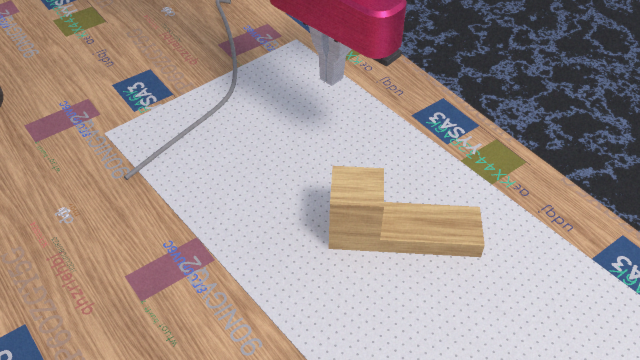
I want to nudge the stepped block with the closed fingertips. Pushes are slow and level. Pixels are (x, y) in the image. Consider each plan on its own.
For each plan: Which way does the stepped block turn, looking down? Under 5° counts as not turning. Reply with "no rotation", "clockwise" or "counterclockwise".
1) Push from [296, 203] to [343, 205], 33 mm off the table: no rotation
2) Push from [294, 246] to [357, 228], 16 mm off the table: no rotation
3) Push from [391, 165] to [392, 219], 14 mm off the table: clockwise
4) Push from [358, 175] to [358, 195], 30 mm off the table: counterclockwise
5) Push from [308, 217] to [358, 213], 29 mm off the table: no rotation
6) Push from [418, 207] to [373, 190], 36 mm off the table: counterclockwise
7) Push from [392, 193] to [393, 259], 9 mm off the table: clockwise
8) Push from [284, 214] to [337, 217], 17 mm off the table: no rotation
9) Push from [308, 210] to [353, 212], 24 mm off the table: no rotation
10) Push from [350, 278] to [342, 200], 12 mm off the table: clockwise
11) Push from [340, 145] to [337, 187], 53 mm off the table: counterclockwise
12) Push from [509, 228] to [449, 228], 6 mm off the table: no rotation
